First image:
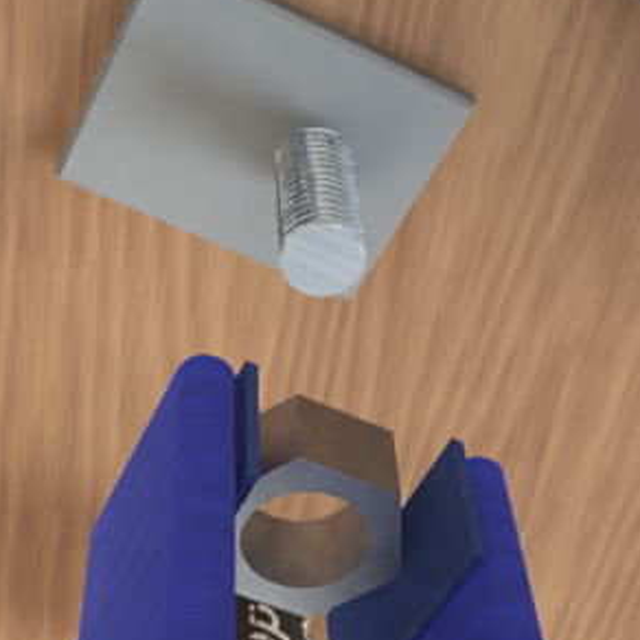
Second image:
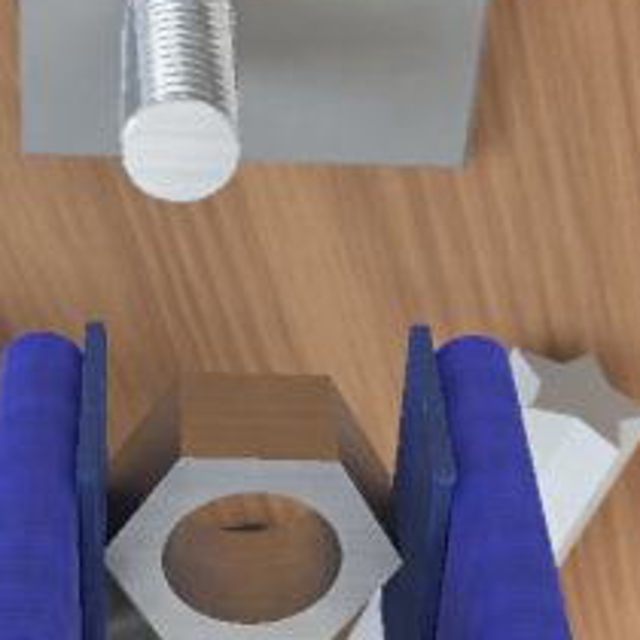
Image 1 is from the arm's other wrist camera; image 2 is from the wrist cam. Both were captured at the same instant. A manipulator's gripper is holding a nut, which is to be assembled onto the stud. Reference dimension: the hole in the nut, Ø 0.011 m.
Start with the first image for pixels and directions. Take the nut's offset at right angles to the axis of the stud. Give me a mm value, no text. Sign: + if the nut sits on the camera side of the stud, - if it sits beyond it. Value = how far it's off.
2
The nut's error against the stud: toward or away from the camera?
Toward
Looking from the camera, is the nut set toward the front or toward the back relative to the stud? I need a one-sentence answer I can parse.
It is set toward the front.
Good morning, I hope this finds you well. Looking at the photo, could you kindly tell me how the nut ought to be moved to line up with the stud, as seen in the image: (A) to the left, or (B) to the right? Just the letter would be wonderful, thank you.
B
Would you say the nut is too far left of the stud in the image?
Yes
